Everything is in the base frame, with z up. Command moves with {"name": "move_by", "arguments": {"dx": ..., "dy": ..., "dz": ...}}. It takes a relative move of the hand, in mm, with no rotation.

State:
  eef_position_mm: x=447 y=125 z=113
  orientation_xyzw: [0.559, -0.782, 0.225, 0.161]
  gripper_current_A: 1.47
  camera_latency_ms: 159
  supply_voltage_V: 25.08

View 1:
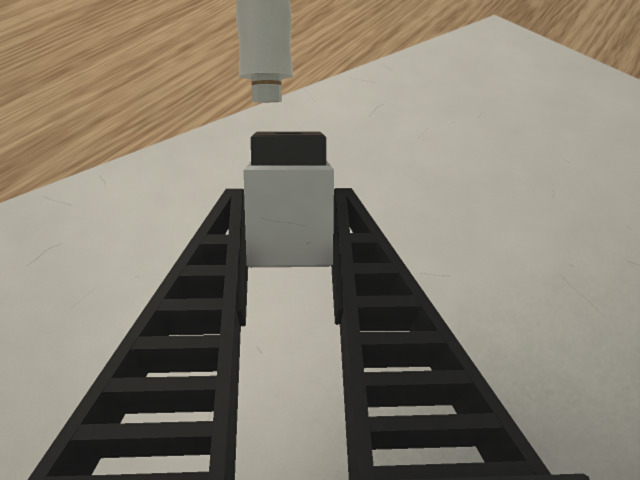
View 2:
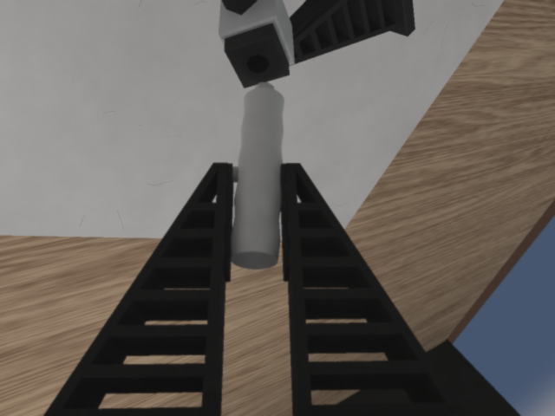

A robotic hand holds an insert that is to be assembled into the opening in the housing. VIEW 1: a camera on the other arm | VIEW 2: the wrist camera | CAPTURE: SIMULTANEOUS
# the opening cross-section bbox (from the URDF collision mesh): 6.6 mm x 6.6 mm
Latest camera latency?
159 ms
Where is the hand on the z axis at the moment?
113 mm
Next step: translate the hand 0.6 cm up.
{"name": "move_by", "arguments": {"dx": 0, "dy": 0, "dz": 6}}
